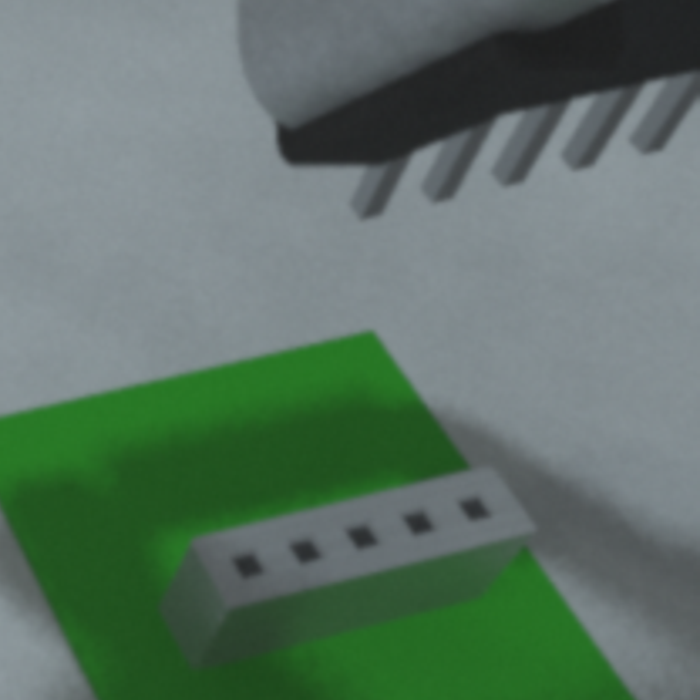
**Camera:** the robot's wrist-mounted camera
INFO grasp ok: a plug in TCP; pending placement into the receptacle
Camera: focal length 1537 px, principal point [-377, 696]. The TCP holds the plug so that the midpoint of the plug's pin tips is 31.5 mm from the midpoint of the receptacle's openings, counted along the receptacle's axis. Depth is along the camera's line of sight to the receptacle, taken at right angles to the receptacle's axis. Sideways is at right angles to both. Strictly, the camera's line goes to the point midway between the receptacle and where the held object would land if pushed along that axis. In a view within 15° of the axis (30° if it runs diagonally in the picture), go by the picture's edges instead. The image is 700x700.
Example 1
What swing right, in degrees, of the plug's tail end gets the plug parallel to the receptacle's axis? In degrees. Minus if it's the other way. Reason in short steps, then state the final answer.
Tip at [506, 177]
10 mm back along its center line: [583, 44]
If it were straight, that would be at [585, 44]
The difference has a component of 1.5 px left
At about 17.8 px/mm, that's 1.5 / 17.8 = 0.1 mm
Its tail end leans asin(0.1 / 10) = 1° that way, so its tip points right
So: 1

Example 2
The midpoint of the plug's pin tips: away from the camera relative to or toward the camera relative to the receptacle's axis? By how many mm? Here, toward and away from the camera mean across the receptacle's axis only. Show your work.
Tip at [506, 177], receptacle at [363, 535]
Gap along the axis ≈ 31.5 mm
Pushed straight in, it lands at [326, 479]
Its miss has a component of 34.1 px away from the camera
Scale that way ≈ 9.33 px/mm
Offset = 34.1 / 9.33 = 3.7 mm
So: Away, 3.7 mm

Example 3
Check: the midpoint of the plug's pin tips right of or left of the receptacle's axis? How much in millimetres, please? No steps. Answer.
Left, 4.8 mm

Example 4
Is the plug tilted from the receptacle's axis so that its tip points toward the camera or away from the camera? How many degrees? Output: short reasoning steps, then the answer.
If it were straight, the plug would be seen about 54° from end-on
It's seen about 54° from end-on
Its tail end leans 54 - 54 = 0°
So: 0°
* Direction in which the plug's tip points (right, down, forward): [0.03, 0.50, 0.86]
